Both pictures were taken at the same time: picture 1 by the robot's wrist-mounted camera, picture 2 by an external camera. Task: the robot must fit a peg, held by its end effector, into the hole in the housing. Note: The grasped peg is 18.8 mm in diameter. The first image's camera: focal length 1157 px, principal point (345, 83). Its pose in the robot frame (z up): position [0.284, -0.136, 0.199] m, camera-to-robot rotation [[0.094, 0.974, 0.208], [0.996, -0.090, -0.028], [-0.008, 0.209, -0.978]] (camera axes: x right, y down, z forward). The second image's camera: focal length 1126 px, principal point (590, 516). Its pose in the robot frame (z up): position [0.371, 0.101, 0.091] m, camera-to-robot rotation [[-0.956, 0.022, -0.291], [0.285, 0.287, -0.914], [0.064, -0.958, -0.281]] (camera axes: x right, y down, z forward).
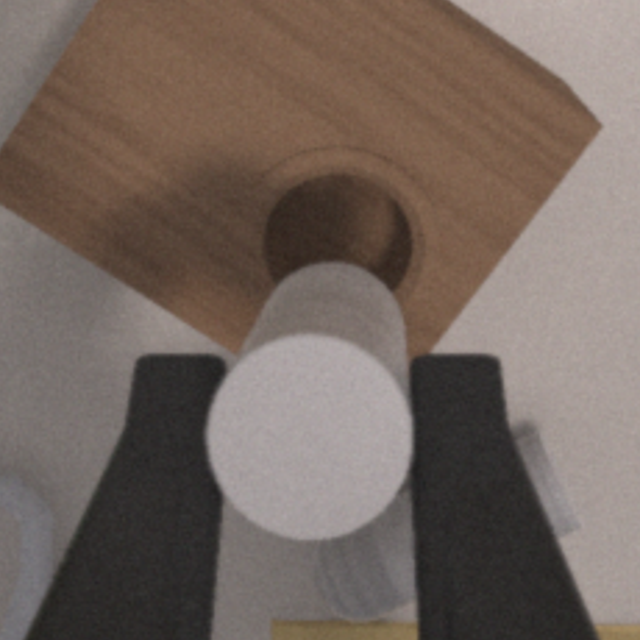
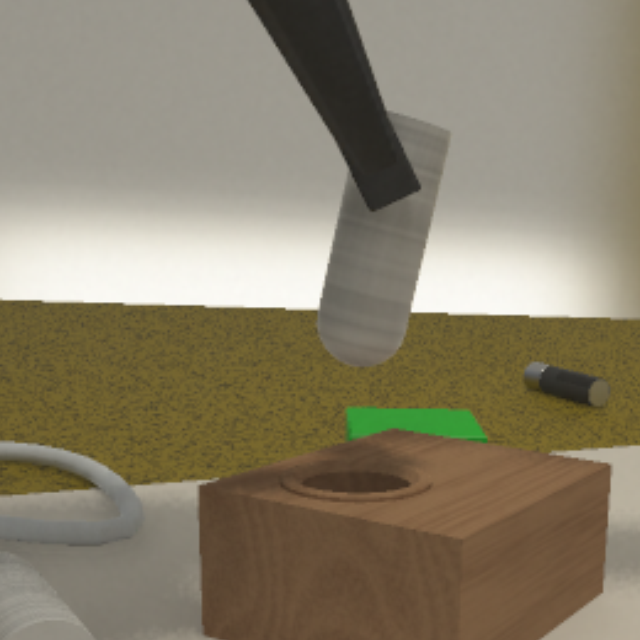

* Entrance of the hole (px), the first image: (337, 250)
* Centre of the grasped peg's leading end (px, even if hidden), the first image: (335, 320)
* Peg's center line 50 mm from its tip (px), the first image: (311, 431)
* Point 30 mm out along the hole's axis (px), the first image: (334, 329)
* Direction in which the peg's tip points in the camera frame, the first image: [0.04, 0.00, 1.00]
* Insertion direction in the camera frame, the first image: [0.01, -0.21, 0.98]
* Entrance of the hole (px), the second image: (356, 476)
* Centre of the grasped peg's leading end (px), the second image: (352, 364)
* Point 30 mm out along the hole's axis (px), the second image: (357, 340)
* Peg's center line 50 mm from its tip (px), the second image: (405, 129)
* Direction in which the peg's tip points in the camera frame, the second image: [-0.26, 0.94, 0.21]
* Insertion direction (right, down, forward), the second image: [-0.06, 0.96, 0.28]
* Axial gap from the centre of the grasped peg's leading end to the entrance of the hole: 2.5 cm
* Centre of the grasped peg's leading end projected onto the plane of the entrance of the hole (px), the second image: (351, 476)
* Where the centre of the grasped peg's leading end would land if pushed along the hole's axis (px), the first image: (337, 256)

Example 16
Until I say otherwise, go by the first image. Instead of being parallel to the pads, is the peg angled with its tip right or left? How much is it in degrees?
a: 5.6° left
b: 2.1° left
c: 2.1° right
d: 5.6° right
c

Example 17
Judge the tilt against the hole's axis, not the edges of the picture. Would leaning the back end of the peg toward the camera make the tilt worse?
Yes

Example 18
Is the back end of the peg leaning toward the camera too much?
Yes

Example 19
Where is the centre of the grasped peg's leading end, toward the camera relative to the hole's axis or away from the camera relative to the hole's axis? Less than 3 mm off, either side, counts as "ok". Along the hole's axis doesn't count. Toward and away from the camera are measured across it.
ok

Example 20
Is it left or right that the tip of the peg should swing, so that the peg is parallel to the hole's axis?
Left

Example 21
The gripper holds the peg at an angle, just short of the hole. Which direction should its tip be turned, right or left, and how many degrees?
Left, 2.1 degrees

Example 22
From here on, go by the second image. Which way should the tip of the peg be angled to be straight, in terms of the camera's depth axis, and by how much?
Away from the camera, 1.6°

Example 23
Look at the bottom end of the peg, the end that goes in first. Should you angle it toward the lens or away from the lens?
away

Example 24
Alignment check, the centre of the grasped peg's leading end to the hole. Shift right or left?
Right

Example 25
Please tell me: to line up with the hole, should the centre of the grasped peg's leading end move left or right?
Right
